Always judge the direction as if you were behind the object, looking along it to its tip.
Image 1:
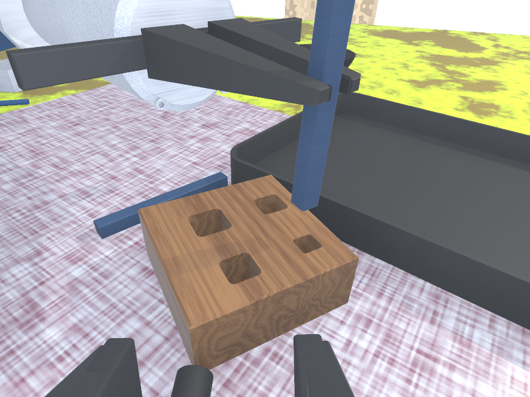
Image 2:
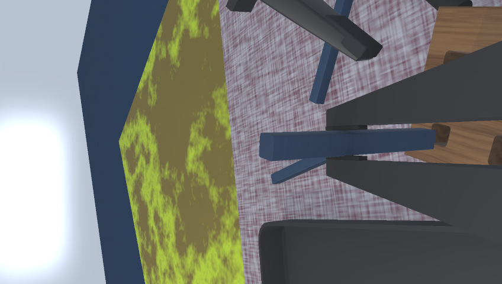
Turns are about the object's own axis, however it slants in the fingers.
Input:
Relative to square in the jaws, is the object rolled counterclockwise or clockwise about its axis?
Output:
Clockwise
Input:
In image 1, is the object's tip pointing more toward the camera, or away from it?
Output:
Away
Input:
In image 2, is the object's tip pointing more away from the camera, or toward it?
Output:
Away
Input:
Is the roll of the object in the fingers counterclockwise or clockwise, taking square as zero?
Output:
Clockwise
